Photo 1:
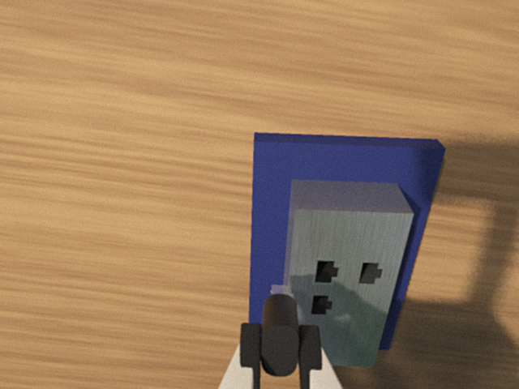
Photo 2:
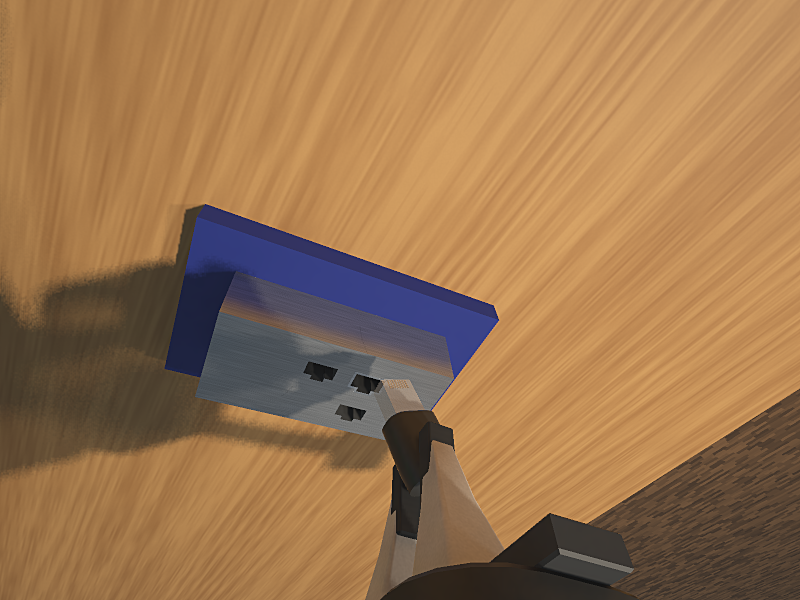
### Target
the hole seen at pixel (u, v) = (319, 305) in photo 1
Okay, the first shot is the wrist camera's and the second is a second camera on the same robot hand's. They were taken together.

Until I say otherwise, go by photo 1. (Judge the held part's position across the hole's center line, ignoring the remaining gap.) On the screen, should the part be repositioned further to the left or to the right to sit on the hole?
It should be repositioned further to the right.
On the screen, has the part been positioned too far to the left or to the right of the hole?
It has been positioned too far to the left.
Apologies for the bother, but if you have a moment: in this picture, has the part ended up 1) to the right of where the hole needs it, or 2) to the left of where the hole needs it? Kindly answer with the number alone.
2
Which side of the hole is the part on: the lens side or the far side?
the lens side
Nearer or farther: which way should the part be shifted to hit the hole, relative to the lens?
Farther
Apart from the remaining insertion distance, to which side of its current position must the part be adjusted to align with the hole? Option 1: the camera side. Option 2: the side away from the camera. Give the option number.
2
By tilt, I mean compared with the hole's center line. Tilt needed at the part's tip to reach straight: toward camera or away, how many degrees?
Toward, 19°
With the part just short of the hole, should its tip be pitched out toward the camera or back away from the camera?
Out toward the camera
